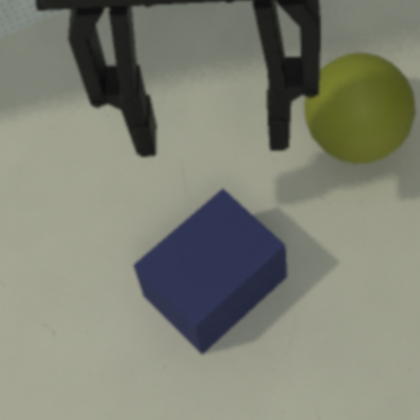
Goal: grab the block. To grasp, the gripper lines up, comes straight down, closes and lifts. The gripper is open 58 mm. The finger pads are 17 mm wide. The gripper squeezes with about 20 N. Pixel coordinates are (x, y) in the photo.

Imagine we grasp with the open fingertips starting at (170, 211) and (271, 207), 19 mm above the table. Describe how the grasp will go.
It slips out as the fingers close.
